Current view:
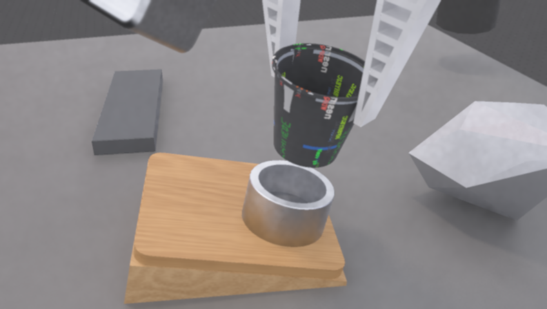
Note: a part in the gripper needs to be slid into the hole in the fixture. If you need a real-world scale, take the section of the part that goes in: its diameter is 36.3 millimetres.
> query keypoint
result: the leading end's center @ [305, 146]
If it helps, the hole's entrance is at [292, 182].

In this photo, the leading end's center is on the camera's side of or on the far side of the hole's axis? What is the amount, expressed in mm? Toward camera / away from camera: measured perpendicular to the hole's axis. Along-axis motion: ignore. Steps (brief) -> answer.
Leading end at [305, 146], hole at [292, 182]
Gap along the axis ≈ 21.6 mm
Pushed straight in, it lands at [296, 179]
Its miss has a component of 4.7 px away from the camera
Scale that way ≈ 0.89 px/mm
Offset = 4.7 / 0.89 = 5.3 mm
Answer: Far side, 5.3 mm

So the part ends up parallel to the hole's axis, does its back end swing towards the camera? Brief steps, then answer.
If it were straight, the part would be seen about 63° from end-on
It's seen about 54° from end-on
Its back end leans 63 - 54 = 9° towards the camera, so its leading end points away from the camera
Answer: No

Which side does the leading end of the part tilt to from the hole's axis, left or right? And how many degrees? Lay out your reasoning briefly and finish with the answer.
Leading end at [305, 146]
30 mm back along its center line: [317, 101]
If it were straight, that would be at [318, 98]
The difference has a component of 0.5 px left
At about 1.9 px/mm, that's 0.5 / 1.9 = 0.3 mm
Its back end leans asin(0.3 / 30) = 1° that way, so its leading end points right
Answer: Right, 1°

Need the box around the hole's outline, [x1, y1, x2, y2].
[258, 164, 326, 203]

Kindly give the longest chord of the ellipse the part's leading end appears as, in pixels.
65 px

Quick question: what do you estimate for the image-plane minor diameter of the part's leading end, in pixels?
38 px

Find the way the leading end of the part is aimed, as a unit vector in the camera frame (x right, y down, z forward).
[-0.17, 0.78, 0.61]

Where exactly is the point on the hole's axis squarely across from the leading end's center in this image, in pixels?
[301, 150]

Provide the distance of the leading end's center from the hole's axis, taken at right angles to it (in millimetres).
5.6 mm
